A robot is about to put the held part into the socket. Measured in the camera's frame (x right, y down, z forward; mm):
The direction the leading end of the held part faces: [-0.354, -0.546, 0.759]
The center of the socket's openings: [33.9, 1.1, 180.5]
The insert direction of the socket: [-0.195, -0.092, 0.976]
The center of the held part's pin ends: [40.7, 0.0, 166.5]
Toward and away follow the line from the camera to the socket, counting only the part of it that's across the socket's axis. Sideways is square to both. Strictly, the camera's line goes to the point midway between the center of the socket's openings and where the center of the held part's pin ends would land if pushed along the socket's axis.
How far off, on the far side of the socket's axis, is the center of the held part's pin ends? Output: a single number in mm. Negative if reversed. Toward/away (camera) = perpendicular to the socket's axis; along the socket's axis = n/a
+3.3
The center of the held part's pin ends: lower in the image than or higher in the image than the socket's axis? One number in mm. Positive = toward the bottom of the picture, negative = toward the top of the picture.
-3.3
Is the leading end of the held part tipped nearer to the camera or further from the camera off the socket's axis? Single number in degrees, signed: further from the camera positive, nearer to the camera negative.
-18.9
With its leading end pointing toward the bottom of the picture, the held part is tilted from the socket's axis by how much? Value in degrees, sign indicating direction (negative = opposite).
-24.5
